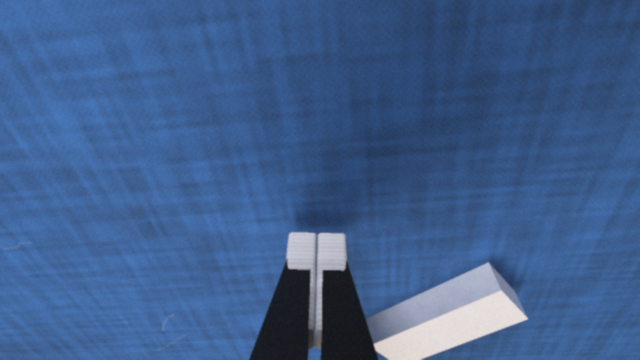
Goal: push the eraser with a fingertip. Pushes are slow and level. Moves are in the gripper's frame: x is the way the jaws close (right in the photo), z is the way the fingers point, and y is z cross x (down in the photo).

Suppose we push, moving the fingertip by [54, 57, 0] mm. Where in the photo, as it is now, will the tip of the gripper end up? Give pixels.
[439, 337]

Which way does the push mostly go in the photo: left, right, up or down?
right

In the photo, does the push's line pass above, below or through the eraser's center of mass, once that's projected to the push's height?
Below it

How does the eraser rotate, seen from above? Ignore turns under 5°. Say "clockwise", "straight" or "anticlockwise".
anticlockwise

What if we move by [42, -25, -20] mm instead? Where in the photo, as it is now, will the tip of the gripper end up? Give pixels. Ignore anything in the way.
[482, 237]
